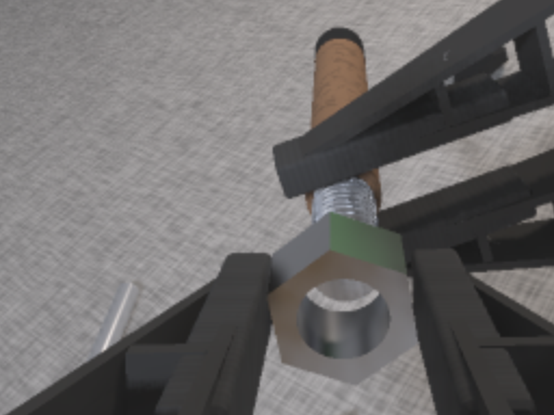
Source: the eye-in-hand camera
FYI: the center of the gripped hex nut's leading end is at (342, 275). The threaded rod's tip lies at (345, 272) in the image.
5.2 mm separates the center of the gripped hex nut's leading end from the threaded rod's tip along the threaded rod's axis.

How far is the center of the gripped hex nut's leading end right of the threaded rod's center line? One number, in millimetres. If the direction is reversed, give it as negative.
-0.4
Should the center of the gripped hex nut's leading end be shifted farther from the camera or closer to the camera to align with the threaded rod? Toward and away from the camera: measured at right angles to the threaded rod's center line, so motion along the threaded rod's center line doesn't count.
Farther
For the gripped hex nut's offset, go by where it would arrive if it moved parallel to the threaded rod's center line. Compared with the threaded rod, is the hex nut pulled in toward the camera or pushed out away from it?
Pulled in
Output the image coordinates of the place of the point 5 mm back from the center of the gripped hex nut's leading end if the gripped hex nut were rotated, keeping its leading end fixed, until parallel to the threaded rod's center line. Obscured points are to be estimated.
(342, 300)
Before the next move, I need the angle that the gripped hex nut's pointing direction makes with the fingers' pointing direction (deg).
16°
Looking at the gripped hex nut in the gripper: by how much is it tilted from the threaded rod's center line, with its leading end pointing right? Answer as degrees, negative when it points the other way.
0
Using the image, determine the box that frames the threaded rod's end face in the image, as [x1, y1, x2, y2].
[309, 240, 381, 303]
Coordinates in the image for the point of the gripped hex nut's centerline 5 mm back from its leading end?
(342, 300)
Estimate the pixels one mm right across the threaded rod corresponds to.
7.5
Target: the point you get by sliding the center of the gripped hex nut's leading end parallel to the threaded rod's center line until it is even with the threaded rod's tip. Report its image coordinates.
(341, 251)
